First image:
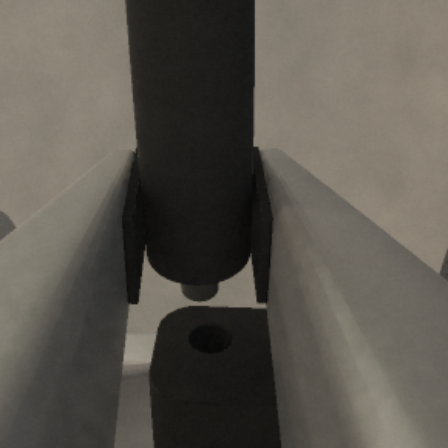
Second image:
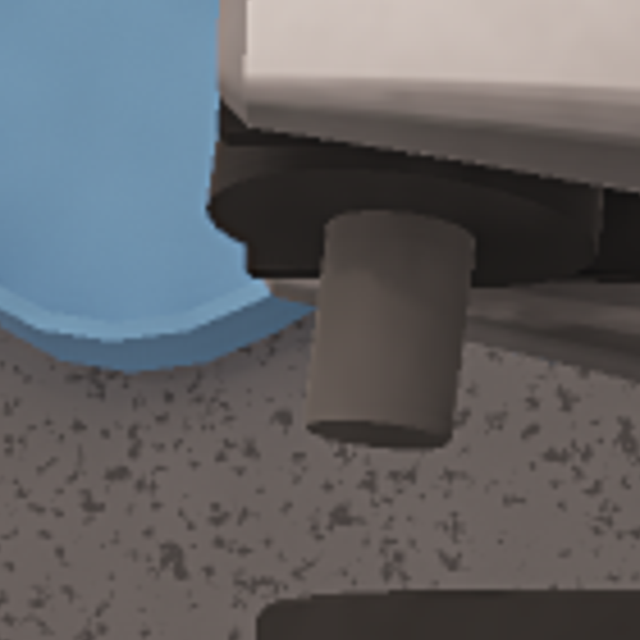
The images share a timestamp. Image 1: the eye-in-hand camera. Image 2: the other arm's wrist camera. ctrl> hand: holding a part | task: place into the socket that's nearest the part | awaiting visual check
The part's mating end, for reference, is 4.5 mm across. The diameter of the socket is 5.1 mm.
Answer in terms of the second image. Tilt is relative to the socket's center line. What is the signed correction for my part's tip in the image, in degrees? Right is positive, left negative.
6°

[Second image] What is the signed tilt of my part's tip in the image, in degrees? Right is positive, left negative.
-6°

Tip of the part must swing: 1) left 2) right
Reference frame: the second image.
2

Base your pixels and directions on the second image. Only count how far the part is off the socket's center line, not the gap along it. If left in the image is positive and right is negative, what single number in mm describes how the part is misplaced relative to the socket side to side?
+3.0 mm

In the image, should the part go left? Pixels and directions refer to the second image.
No

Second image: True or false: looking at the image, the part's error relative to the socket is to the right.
False

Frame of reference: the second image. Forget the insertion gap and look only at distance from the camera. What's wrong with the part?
Too close to the camera.

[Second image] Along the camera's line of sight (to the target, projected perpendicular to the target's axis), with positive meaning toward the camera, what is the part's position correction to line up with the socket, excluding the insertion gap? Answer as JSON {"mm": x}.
{"mm": -1.4}

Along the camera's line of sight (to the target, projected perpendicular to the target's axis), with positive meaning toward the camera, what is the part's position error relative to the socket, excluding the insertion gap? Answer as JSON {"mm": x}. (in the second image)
{"mm": 1.4}
